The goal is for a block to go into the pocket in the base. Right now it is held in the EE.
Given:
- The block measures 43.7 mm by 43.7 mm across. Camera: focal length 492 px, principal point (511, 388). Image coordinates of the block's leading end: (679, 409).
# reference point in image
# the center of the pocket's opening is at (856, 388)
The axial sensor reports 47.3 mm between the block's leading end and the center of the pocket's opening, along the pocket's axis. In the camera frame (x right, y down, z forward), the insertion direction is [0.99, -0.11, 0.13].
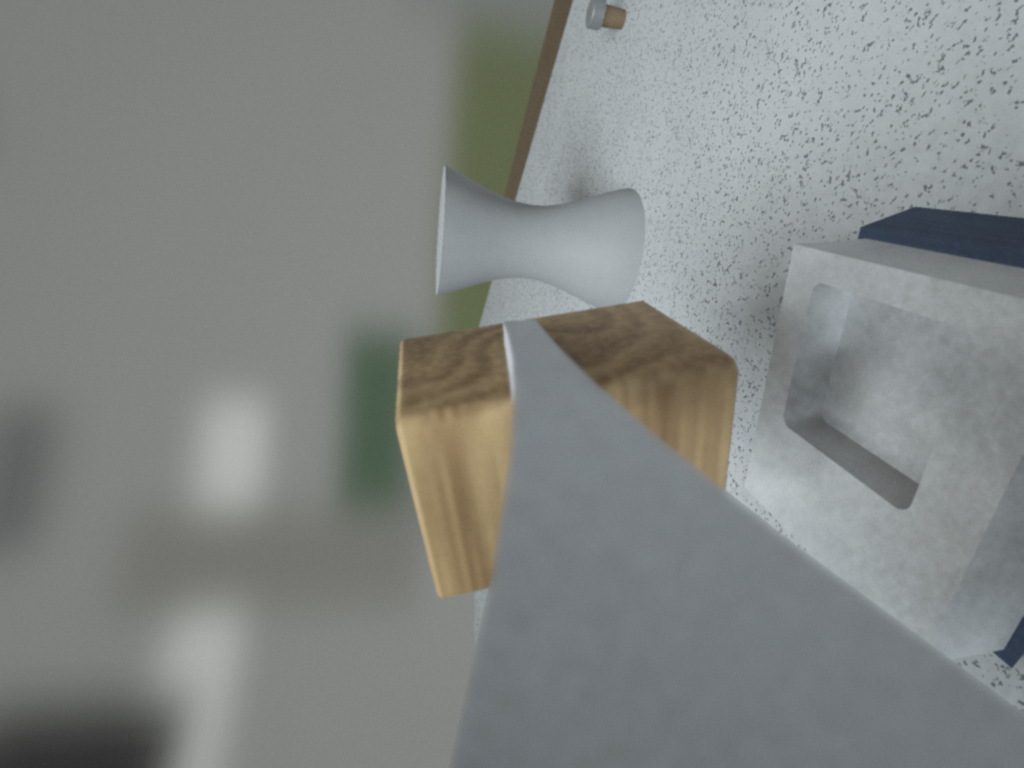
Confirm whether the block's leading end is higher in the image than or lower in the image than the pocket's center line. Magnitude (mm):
0.0 mm
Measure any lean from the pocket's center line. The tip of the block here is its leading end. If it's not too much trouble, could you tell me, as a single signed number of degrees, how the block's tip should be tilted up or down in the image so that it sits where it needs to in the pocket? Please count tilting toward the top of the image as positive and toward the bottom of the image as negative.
-3.9°
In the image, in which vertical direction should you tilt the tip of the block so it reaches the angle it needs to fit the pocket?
Down
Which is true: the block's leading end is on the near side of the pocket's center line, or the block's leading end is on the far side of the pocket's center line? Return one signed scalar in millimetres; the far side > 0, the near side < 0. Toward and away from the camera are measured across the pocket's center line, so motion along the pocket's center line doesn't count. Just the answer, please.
-0.1
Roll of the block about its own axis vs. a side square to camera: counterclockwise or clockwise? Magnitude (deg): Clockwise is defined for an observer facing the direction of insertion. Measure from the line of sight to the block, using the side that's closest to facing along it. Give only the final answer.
Clockwise, 32.6°
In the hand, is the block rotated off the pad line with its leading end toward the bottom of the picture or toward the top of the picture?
Up
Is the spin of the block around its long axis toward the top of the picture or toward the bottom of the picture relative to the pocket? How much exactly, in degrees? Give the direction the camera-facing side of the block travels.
0.0°
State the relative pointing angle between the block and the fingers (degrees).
84.3°
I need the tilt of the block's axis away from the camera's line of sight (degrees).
65.3°
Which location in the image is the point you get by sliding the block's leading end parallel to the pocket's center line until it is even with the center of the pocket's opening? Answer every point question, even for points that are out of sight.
(856, 388)
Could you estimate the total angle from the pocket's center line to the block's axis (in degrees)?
4.0°
